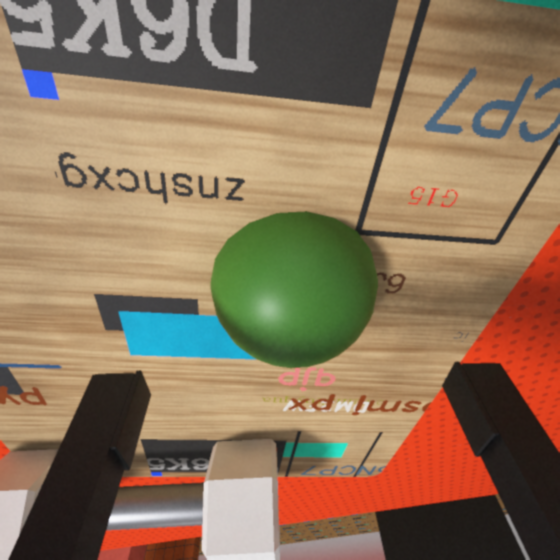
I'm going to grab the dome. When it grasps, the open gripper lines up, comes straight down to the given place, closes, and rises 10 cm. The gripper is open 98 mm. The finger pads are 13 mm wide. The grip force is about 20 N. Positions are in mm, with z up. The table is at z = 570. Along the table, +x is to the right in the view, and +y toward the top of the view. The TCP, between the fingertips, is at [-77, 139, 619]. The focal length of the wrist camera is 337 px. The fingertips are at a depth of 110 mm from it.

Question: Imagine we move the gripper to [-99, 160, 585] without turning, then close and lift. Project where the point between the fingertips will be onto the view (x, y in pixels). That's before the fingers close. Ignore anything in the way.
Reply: [232, 267]

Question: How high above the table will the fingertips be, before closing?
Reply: 15 mm

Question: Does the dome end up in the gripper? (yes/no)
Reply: no

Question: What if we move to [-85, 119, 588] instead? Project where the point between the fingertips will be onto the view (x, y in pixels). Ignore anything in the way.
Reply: [274, 345]

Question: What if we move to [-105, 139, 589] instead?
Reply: [221, 314]

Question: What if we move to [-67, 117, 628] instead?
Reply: [327, 436]

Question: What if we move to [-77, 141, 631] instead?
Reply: [303, 409]
